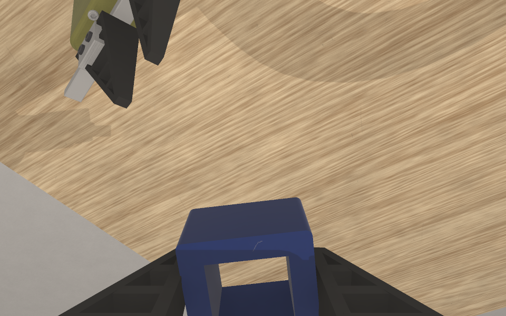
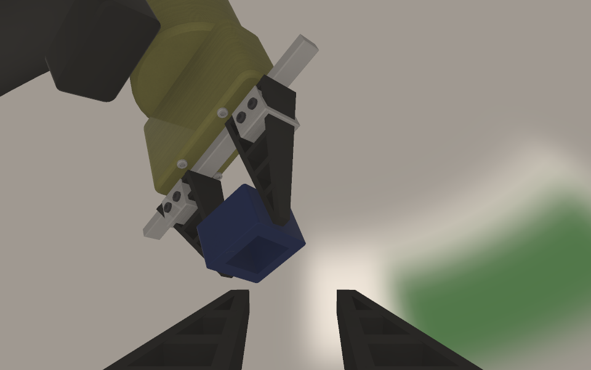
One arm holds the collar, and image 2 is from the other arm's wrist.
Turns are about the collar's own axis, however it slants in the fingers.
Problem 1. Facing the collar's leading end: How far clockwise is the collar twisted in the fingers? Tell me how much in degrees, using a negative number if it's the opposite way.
7
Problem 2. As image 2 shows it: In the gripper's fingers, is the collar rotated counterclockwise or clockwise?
Clockwise
